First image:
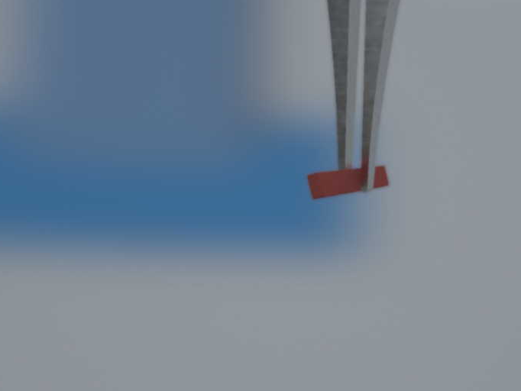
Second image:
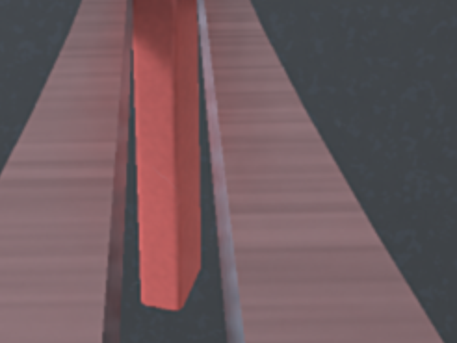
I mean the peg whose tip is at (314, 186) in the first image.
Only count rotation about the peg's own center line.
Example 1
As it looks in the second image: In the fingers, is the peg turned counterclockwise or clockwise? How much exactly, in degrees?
Clockwise, 17°
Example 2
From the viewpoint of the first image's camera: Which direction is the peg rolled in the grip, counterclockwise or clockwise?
Counterclockwise
